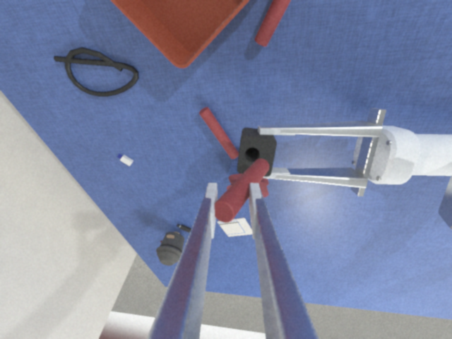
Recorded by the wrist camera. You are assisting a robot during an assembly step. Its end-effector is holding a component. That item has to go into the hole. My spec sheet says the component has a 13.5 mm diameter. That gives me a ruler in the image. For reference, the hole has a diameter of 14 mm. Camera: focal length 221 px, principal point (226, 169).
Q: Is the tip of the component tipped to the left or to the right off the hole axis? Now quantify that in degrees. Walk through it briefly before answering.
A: Tip at (261, 166)
50 mm back along its center line: (240, 190)
If it were straight, that would be at (265, 192)
The difference has a component of 24.5 px to the left
At about 1.57 px/mm, that's 24.5 / 1.57 = 15.6 mm
Its back end leans asin(15.6 / 50) = 18° that way, so its tip points to the right
Answer: 18° right
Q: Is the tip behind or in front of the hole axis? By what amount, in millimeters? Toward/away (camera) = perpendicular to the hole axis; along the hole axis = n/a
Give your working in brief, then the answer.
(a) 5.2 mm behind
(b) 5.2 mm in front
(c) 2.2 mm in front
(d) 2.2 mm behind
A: Tip at (261, 166), hole at (252, 154)
Gap along the axis ≈ 18.4 mm
Pushed straight in, it lands at (260, 159)
Its miss has a component of 5.4 px away from the viewer
Scale that way ≈ 1.04 px/mm
Offset = 5.4 / 1.04 = 5.2 mm
Answer: a
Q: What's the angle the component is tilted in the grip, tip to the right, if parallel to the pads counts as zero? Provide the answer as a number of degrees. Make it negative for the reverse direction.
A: 22
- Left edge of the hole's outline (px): (244, 155)
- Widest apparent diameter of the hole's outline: 15 px
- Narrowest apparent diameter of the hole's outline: 15 px
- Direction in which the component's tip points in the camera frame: [0.41, -0.33, 0.85]
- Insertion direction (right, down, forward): [0.10, -0.35, 0.93]
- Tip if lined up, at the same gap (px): (252, 161)
